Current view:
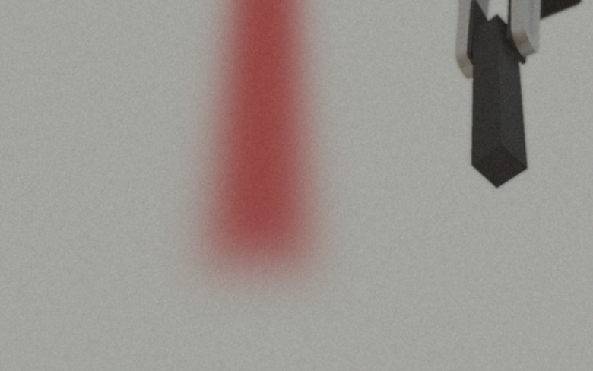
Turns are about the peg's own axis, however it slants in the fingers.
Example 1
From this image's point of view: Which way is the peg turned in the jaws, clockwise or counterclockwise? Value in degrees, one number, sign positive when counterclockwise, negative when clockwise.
+15

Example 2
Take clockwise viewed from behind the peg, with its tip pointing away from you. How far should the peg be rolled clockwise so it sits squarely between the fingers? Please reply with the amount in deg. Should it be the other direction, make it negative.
-15
